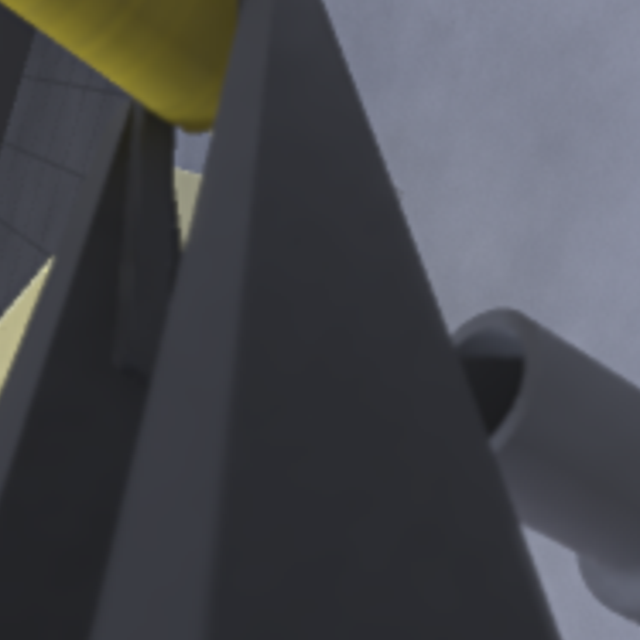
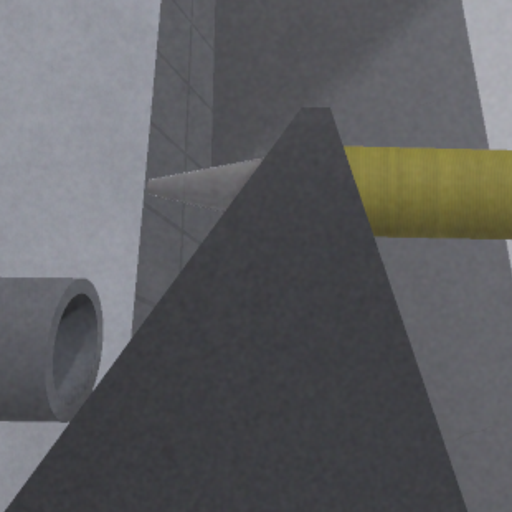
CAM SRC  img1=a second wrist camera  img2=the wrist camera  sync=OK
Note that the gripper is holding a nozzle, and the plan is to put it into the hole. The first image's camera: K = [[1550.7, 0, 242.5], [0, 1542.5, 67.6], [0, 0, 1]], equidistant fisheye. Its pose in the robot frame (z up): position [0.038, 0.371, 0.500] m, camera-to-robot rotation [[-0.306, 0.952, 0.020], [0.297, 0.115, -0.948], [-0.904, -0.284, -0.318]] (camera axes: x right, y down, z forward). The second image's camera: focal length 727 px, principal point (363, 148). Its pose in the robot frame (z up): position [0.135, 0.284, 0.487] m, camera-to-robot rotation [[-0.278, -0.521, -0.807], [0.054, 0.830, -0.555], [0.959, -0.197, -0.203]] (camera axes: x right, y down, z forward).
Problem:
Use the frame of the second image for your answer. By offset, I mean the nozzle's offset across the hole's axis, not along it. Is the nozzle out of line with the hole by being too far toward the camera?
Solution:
No
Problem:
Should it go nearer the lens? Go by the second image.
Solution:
Yes
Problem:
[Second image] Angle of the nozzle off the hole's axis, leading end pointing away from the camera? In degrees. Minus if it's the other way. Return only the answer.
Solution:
-3
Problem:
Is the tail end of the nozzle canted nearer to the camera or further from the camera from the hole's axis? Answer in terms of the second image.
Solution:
Further
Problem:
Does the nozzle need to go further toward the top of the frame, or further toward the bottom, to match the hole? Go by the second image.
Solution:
Further toward the bottom
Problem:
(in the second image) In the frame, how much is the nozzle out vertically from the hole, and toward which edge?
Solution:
21.7 mm, toward the top edge
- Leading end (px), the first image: (395, 199)
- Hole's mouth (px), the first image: (471, 391)
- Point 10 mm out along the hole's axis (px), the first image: (389, 343)
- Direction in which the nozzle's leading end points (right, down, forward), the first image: [0.75, 0.56, 0.36]
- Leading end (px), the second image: (149, 187)
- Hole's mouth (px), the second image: (76, 348)
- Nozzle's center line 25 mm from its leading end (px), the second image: (310, 190)
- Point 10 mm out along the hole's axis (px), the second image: (160, 349)
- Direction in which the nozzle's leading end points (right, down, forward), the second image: [-1.00, -0.02, -0.02]
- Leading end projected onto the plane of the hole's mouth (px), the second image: (148, 187)
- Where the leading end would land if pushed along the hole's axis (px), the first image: (396, 200)
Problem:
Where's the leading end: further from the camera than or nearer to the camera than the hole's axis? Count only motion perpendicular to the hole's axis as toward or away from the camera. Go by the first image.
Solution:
Further
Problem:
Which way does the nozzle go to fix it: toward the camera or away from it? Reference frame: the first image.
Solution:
Toward the camera, 29.7 mm.
